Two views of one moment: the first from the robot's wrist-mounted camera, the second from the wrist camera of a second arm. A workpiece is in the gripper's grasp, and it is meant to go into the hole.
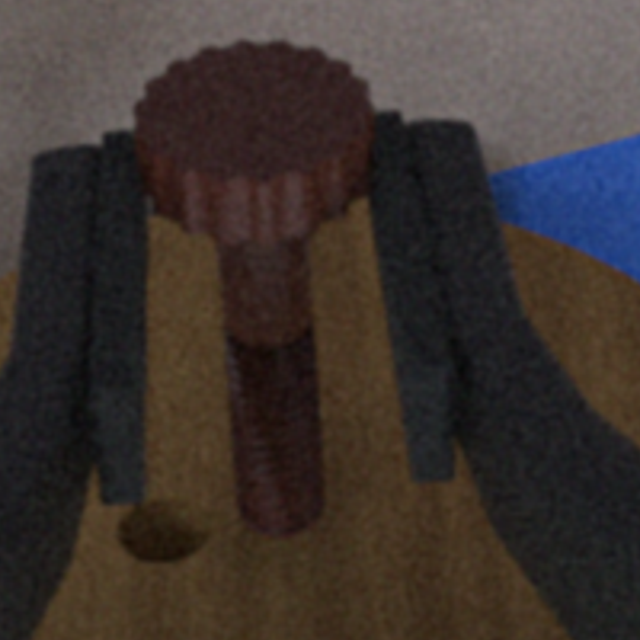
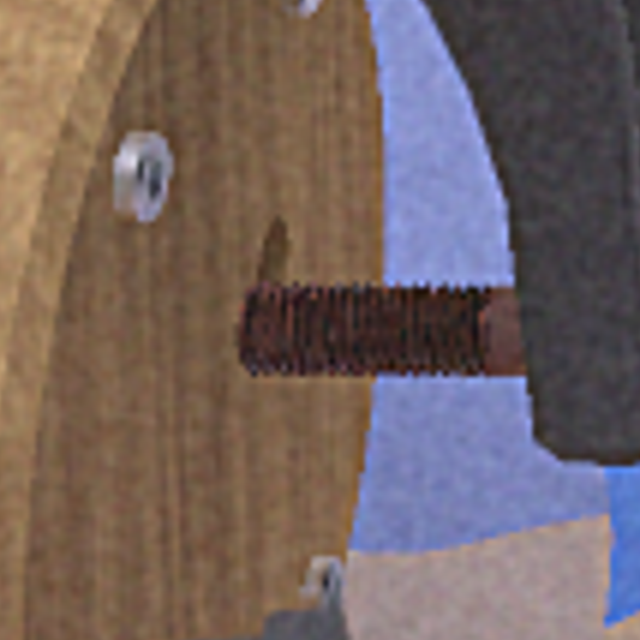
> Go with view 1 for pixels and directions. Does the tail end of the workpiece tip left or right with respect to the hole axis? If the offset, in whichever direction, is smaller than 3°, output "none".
none
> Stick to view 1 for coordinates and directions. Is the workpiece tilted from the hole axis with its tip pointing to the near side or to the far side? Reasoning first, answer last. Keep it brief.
Tip at [281, 505]
30 mm back along its center line: [254, 126]
If it were straight, that would be at [256, 100]
The difference has a component of 23.8 px to the near side
At about 8.49 px/mm, that's 23.8 / 8.49 = 2.8 mm
Its tail end leans asin(2.8 / 30) = 5° that way, so its tip points to the far side
Answer: far side
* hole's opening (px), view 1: [164, 527]
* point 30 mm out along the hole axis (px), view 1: [129, 126]
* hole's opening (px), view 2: [273, 267]
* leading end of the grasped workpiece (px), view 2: [252, 328]
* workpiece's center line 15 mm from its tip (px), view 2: [481, 330]
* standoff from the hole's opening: 1.3 mm
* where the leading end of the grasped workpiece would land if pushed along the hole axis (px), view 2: [232, 326]
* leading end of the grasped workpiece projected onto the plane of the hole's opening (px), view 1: [282, 520]
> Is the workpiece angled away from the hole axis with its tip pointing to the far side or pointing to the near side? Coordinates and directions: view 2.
far side
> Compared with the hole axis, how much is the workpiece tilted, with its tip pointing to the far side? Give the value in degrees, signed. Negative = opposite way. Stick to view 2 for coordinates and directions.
2
